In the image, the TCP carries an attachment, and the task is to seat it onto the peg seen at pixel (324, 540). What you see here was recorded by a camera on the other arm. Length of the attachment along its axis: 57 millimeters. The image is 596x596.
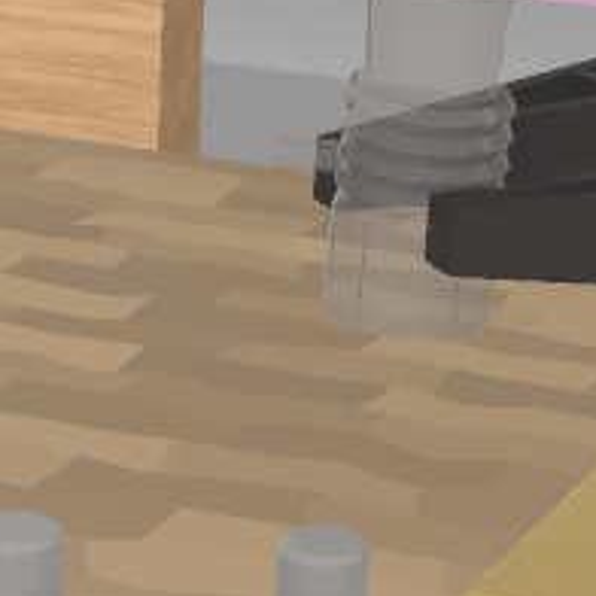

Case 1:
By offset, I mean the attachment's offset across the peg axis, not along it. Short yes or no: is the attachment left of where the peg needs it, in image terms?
No

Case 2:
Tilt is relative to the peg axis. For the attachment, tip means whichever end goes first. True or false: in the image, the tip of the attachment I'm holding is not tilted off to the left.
False

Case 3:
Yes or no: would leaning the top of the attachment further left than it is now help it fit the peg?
yes

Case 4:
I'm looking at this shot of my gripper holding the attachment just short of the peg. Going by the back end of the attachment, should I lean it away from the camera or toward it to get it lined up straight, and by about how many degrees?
Away from the camera, 3°

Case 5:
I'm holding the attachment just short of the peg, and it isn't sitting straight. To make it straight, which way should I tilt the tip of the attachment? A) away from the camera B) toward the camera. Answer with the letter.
B

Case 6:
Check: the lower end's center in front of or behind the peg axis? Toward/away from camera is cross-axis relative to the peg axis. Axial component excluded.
behind
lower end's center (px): (406, 310)
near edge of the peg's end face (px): (323, 556)
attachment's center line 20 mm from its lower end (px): (424, 142)
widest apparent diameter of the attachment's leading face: 166 px
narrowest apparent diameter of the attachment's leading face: 60 px
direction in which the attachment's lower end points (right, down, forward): [-0.11, 0.92, 0.38]
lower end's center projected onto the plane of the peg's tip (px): (391, 528)
